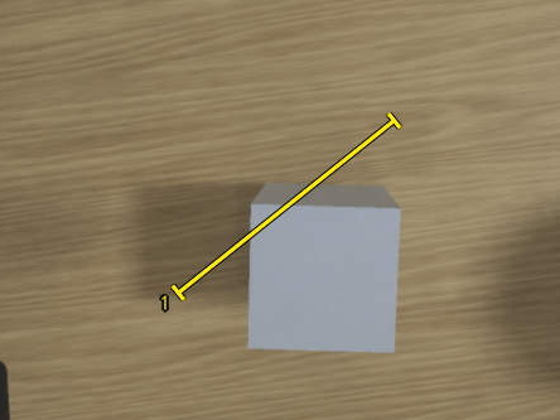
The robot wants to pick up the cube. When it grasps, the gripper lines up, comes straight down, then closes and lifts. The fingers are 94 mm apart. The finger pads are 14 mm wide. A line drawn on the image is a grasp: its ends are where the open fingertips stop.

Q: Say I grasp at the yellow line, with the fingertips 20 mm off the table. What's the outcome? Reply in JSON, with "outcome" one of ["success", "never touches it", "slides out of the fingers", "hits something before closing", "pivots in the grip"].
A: {"outcome": "slides out of the fingers"}
